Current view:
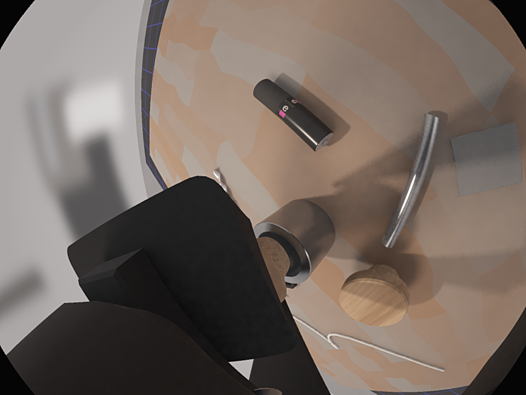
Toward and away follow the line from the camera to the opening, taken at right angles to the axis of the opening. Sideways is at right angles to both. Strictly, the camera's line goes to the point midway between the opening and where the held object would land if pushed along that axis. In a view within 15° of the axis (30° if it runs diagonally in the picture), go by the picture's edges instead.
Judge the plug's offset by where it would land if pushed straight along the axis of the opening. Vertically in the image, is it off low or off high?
High
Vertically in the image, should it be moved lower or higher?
Lower
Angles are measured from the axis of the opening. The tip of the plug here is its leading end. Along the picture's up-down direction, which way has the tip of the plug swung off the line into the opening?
Downward
